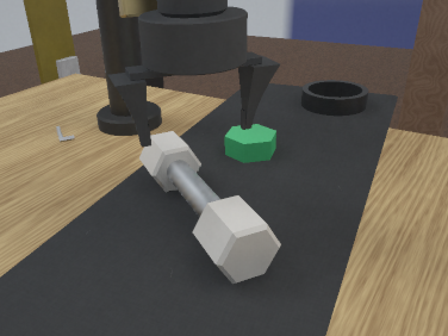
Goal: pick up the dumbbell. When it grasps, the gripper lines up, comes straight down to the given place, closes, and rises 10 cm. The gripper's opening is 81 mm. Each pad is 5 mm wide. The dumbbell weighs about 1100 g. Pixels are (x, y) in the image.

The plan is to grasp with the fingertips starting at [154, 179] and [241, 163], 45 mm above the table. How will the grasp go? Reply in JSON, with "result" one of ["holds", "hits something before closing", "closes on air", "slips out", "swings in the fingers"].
{"result": "closes on air"}
